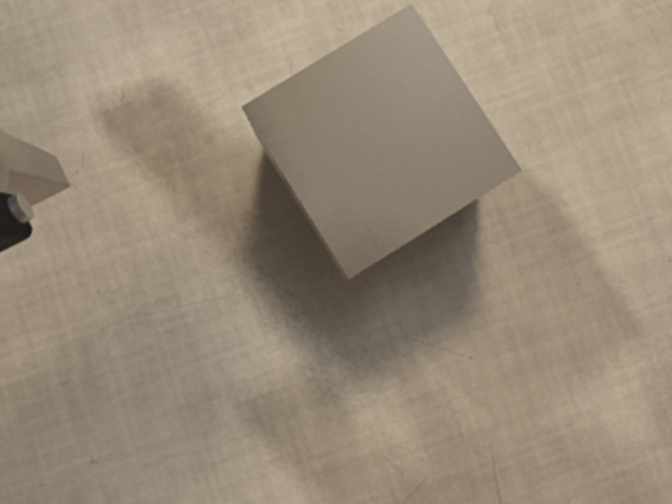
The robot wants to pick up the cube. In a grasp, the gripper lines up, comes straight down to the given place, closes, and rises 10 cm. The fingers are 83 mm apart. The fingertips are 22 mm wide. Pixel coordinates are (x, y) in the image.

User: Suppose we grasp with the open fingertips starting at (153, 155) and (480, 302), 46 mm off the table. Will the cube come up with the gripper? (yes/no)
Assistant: no
